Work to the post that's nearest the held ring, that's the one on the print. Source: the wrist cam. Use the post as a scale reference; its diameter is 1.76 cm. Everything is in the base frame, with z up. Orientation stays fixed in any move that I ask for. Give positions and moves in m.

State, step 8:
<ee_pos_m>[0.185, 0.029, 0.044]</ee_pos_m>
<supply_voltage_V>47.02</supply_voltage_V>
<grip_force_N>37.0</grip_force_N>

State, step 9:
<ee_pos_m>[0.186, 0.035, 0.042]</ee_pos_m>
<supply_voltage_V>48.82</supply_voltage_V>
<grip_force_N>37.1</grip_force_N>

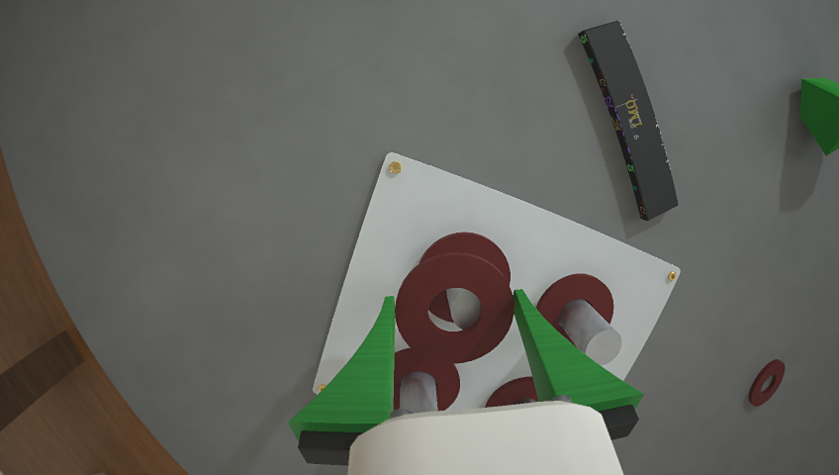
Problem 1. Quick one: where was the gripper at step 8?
[0.185, 0.029, 0.044]
